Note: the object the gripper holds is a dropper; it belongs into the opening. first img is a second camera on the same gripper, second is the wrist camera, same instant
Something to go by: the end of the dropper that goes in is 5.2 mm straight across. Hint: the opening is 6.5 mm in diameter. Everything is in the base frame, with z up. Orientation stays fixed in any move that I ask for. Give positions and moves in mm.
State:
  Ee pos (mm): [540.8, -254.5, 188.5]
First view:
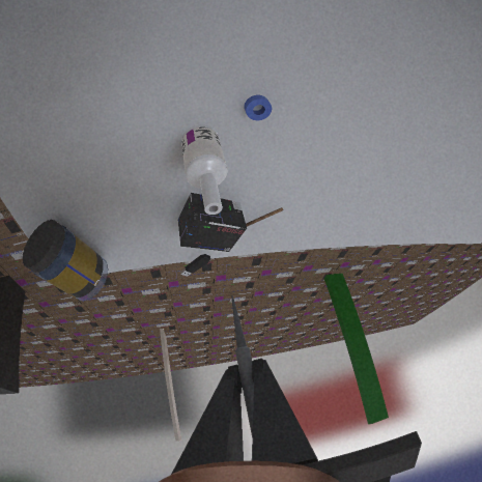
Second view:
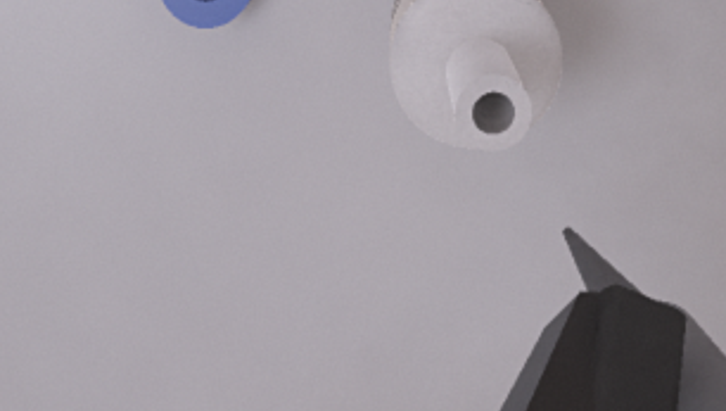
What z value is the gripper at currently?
188.5
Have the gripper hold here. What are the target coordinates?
[540.8, -254.5, 188.5]
